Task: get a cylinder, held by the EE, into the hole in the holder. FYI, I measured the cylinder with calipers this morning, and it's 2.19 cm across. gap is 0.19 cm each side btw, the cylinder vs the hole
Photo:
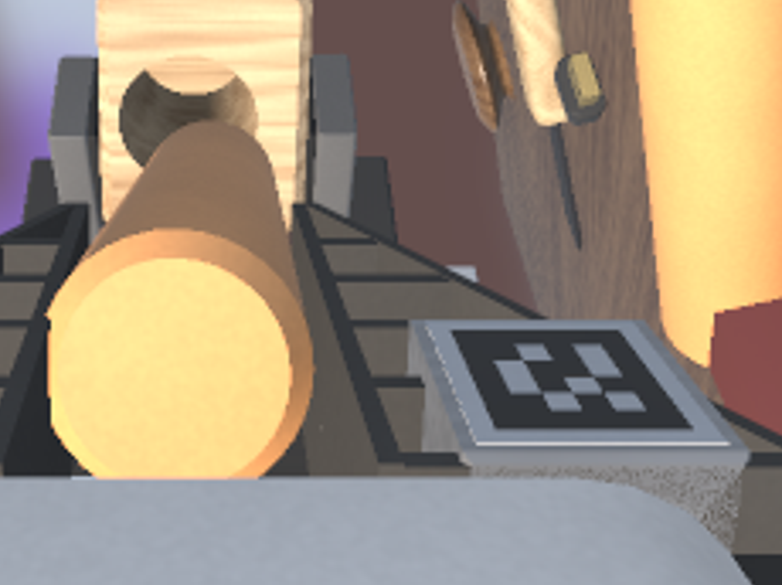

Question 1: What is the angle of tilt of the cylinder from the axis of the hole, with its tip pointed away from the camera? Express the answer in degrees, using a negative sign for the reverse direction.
18
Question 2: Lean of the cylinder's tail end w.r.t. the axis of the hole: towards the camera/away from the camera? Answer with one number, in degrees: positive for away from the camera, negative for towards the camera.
-18
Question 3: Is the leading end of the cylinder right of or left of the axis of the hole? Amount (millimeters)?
Right, 4.4 mm
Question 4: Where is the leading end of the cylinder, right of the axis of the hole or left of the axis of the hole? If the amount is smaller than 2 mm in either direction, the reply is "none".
Right
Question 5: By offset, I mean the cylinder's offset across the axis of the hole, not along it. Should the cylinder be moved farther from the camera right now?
No
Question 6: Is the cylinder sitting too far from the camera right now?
Yes
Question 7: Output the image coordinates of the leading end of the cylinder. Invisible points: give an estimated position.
(210, 183)
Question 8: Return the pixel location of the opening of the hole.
(188, 121)
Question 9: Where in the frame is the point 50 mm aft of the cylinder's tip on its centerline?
(200, 239)
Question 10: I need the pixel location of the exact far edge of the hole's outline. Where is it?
(186, 184)
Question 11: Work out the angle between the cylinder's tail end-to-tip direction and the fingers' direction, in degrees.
14°
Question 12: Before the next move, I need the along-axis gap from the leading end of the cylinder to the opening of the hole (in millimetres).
15.5 mm
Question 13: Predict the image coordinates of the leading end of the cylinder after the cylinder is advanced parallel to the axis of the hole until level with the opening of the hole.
(211, 146)
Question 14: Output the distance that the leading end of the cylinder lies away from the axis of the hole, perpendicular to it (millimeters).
6.6 mm
